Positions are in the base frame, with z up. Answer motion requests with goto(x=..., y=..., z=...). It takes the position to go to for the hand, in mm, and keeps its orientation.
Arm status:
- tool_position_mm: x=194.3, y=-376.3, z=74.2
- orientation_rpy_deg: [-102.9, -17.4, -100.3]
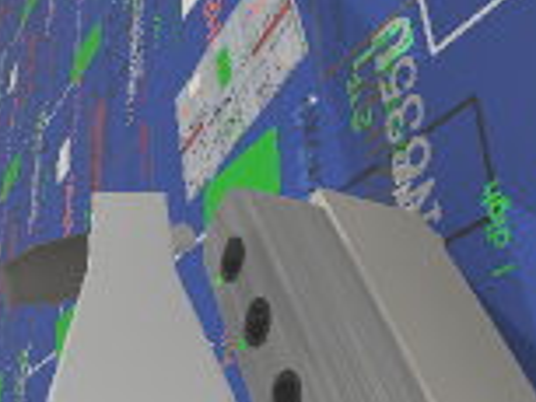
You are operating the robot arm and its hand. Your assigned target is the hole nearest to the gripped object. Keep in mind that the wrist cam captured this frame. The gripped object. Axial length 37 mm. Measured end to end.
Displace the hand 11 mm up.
goto(x=194.3, y=-376.3, z=85.2)

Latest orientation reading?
[-102.9, -17.4, -100.3]
